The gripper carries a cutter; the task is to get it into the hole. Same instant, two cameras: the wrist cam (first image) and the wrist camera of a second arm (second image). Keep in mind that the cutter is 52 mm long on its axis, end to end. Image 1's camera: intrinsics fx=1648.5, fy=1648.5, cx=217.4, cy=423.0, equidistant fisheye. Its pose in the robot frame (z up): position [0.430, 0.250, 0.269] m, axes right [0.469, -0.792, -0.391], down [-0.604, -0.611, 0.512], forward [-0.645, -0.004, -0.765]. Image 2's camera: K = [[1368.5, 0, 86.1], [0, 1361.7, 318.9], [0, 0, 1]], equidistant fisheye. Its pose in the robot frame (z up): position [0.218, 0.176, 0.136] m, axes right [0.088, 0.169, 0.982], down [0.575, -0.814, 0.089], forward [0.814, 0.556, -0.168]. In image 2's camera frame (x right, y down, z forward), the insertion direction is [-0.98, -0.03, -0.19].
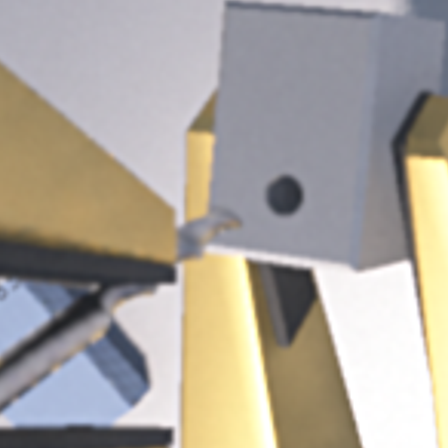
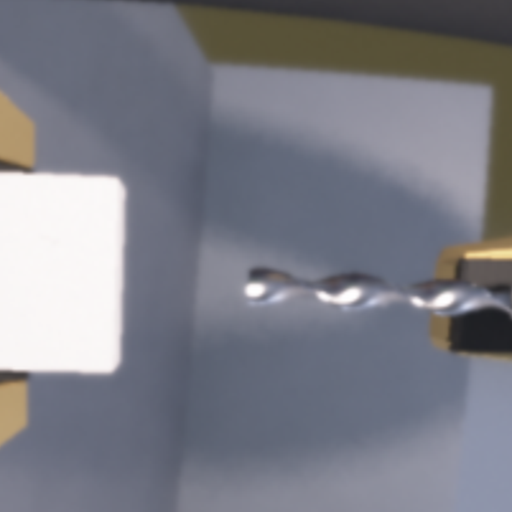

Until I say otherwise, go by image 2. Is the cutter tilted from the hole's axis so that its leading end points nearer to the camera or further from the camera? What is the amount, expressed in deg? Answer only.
further, 14°
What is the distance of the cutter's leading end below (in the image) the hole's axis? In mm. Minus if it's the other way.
0.2
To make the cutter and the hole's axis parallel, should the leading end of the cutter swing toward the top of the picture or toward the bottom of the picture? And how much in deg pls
down, 1°
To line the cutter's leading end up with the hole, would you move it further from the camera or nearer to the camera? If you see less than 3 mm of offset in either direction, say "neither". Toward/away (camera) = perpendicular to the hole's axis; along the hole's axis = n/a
neither
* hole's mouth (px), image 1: (284, 195)
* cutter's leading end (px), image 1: (226, 216)
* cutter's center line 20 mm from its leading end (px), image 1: (136, 282)
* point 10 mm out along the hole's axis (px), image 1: (245, 199)
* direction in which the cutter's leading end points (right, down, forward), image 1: [0.43, -0.41, 0.81]
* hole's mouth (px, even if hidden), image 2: (107, 278)
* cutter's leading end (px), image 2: (248, 285)
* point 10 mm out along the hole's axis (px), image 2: (200, 281)
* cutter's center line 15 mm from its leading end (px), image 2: (388, 293)
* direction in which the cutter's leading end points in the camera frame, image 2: [-1.00, -0.06, 0.06]
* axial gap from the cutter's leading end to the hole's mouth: 14.9 mm
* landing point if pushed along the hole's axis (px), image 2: (110, 281)
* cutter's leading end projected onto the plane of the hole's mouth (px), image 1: (285, 208)
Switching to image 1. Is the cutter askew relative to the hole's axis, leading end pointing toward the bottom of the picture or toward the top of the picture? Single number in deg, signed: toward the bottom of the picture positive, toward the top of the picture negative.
-14
